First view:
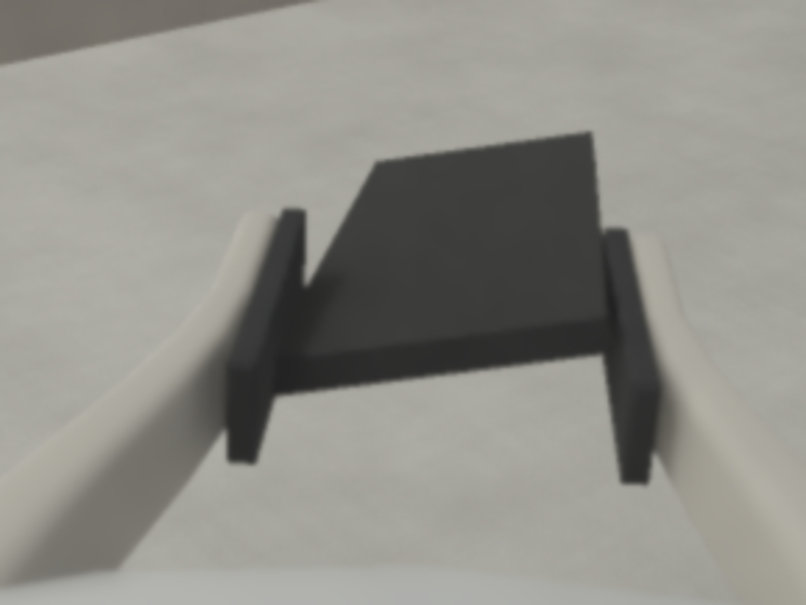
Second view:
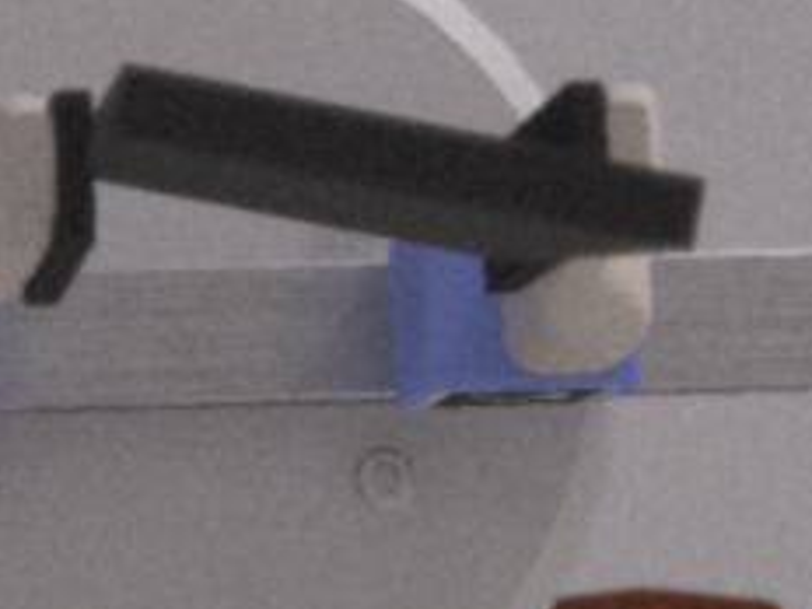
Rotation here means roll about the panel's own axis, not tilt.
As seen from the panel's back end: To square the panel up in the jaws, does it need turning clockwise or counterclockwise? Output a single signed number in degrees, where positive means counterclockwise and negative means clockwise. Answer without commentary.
-12
